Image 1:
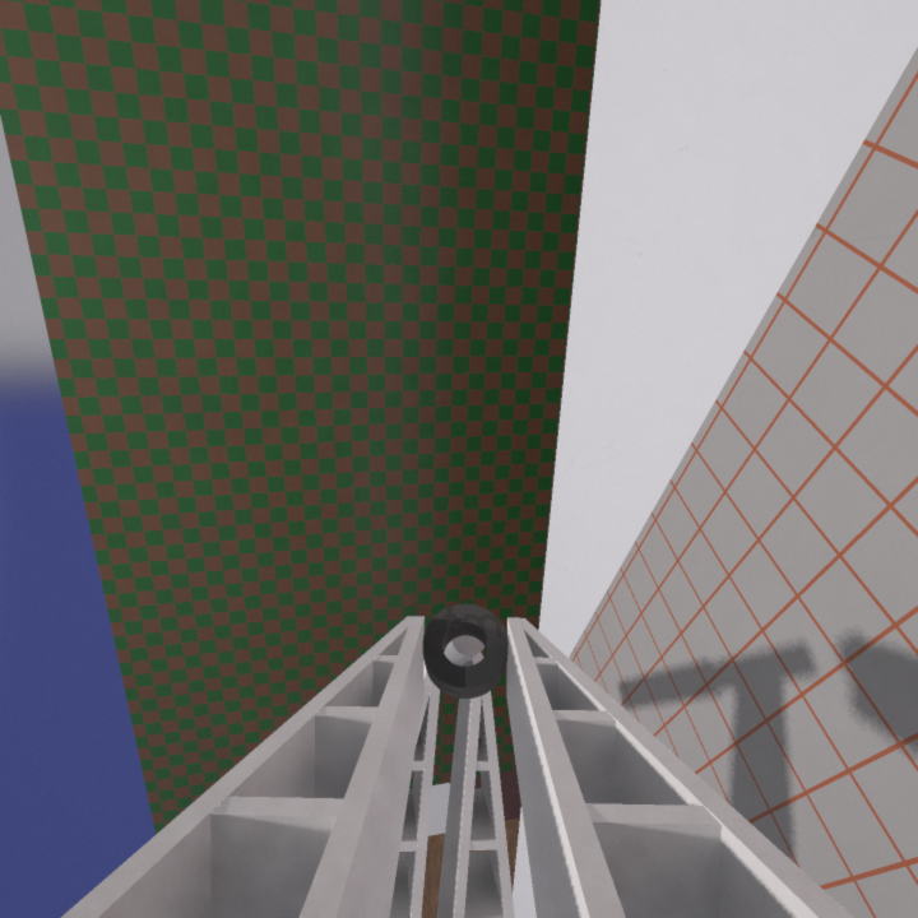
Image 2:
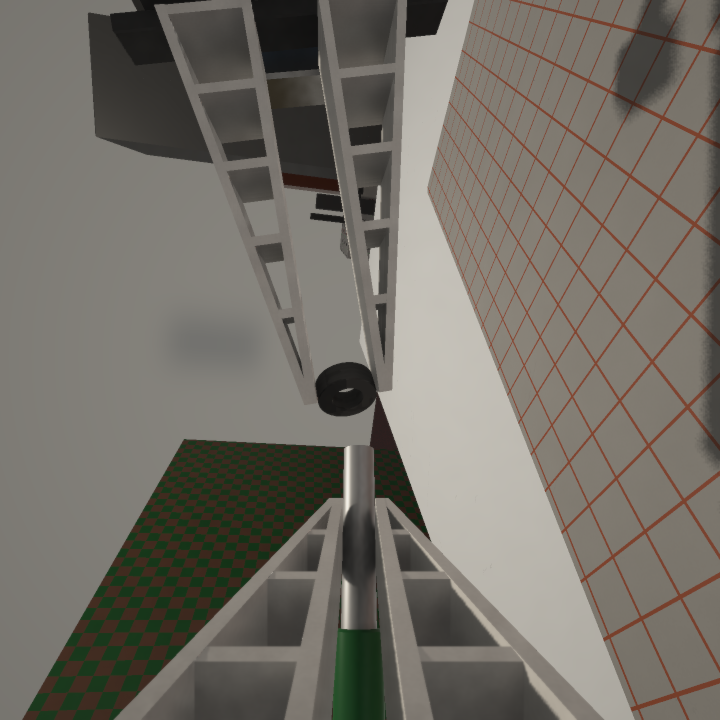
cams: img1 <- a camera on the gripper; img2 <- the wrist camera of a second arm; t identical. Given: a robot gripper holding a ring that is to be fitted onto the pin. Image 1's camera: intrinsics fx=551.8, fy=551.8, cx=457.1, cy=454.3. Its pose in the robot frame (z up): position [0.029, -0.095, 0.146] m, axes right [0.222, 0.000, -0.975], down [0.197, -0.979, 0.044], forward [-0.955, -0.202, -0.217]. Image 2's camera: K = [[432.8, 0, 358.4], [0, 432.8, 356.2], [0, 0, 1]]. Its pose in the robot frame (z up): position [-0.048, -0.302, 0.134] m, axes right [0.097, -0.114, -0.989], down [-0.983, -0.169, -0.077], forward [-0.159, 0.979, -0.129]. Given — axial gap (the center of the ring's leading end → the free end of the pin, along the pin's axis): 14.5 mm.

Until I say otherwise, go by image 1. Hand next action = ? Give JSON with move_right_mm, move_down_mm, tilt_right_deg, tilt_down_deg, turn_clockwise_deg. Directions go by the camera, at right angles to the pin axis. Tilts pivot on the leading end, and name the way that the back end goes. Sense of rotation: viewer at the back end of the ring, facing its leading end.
{"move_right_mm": 3.6, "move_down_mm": -7.0, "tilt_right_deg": 11, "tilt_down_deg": 14, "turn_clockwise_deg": 0}
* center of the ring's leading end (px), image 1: (465, 656)
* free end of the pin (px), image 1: (469, 637)
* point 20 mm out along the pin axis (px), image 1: (485, 621)
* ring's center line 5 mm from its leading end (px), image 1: (465, 647)
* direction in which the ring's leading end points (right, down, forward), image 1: [0.03, 0.67, 0.74]
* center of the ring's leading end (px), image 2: (347, 398)
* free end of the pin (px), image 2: (358, 449)
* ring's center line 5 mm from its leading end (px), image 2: (345, 387)
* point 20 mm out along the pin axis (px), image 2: (358, 392)
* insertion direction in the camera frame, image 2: [0.00, 0.87, -0.49]
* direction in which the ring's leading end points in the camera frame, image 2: [0.19, 0.71, -0.68]
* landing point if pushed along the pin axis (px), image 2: (347, 442)
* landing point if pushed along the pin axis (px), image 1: (455, 664)
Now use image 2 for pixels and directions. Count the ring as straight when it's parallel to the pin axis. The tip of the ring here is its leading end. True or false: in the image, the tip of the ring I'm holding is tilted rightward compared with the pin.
True
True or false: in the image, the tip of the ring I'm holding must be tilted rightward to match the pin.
False
